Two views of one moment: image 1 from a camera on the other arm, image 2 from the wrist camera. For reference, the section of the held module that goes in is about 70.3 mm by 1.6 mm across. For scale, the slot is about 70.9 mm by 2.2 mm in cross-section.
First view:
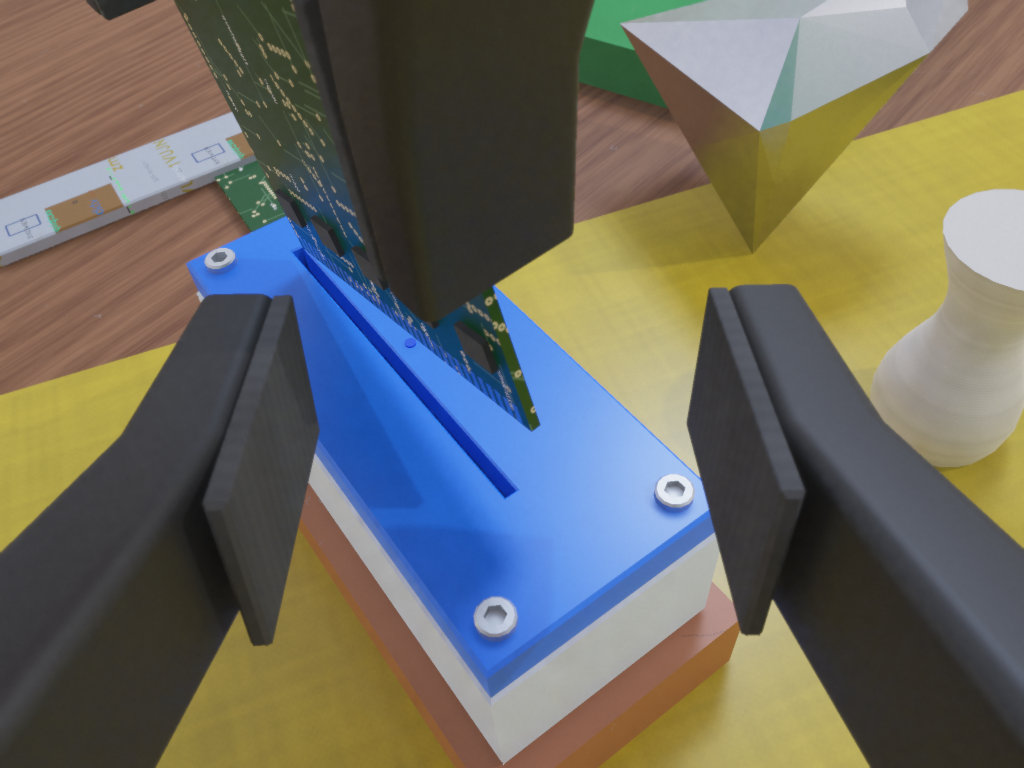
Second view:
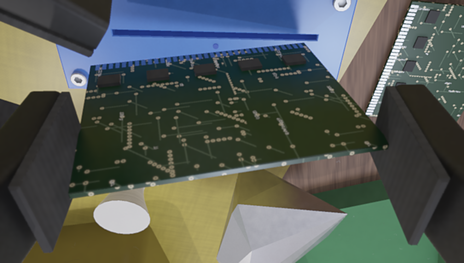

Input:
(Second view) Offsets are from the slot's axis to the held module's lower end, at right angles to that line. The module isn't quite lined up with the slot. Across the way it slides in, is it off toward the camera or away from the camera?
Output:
away

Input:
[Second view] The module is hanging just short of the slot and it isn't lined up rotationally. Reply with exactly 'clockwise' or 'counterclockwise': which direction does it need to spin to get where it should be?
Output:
clockwise

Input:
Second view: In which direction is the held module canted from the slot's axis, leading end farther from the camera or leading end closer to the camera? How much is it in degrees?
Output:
Farther, 6°

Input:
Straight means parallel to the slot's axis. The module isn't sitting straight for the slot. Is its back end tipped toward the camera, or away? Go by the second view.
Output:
Toward

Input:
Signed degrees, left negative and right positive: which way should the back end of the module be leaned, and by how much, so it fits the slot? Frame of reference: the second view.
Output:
-10°

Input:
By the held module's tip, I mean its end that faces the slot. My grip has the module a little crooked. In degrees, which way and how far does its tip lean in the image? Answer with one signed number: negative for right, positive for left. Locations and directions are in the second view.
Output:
10°

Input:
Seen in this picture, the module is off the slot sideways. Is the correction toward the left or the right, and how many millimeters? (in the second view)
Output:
Toward the right, 4 mm

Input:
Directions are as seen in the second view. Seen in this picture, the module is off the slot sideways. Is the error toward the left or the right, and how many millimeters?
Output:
Toward the left, 4 mm
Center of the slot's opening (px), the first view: [389, 355]
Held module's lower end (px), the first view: [402, 322]
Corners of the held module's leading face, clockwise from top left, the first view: [306, 251], [313, 247], [534, 421], [525, 428]
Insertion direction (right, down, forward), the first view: [0.06, 0.64, 0.77]
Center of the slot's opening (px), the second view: [215, 35]
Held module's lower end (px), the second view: [201, 55]
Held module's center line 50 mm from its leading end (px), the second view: [233, 149]
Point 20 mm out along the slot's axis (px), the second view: [214, 66]
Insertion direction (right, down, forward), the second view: [-0.02, -0.67, 0.74]
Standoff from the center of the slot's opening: 11 mm
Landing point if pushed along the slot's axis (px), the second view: [202, 39]
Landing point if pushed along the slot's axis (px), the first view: [411, 365]
